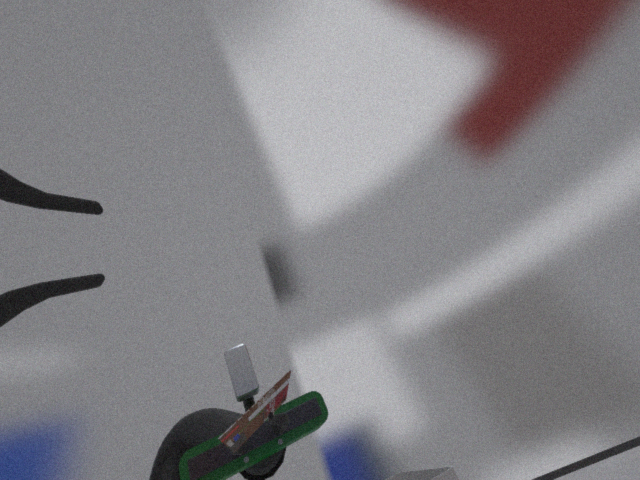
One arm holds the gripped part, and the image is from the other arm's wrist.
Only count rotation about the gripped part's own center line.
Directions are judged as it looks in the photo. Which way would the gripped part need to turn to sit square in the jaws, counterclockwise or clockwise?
Clockwise

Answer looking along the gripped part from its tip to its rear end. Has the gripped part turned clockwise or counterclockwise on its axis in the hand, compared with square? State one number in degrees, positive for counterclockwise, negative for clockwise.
19.8

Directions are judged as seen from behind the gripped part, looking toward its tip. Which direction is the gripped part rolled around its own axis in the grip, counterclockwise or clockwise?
Clockwise
